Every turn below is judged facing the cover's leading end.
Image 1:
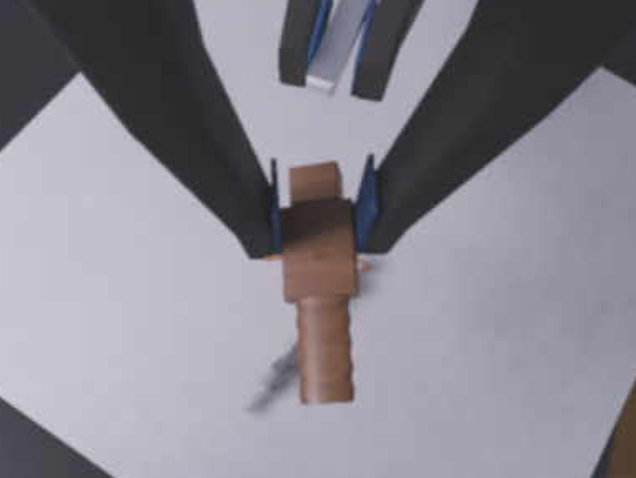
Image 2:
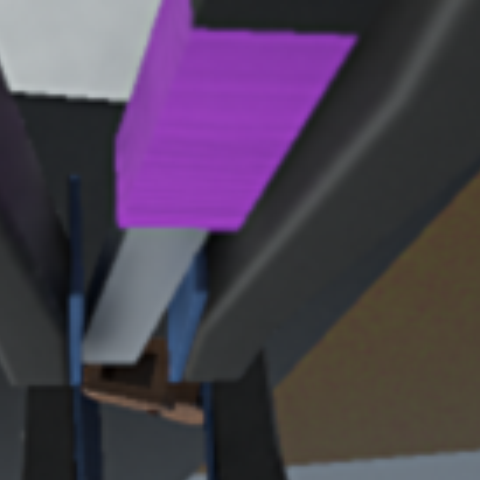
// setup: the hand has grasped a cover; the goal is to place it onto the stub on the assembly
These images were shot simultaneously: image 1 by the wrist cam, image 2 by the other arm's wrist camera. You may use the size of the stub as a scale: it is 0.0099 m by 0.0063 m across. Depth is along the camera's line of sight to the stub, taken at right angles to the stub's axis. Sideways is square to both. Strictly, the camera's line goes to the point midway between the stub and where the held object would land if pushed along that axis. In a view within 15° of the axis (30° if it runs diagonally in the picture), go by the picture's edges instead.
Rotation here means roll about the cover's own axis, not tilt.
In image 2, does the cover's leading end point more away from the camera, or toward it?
Toward
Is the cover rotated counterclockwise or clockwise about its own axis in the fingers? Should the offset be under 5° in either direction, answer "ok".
Clockwise
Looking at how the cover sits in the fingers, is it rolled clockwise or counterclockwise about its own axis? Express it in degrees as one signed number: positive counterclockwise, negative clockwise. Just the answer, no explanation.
-14
